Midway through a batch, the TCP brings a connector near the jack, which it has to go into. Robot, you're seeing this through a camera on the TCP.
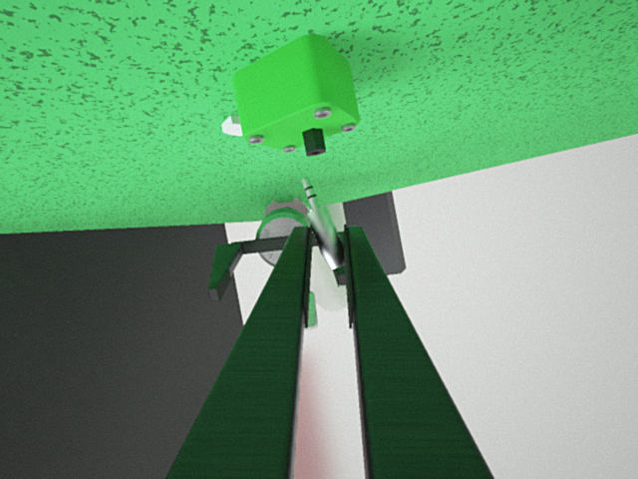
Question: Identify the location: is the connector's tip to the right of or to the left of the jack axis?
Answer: left
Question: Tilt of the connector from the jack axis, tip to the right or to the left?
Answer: left
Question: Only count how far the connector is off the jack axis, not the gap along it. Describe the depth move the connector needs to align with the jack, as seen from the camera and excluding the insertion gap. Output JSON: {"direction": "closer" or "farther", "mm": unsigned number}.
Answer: {"direction": "farther", "mm": 7.2}
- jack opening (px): (316, 152)
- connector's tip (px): (304, 178)
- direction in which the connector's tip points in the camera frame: [-0.35, -0.93, 0.11]
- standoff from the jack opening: 10.8 mm
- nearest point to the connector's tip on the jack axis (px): (320, 178)
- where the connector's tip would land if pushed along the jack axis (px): (299, 150)
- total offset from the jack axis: 9.5 mm
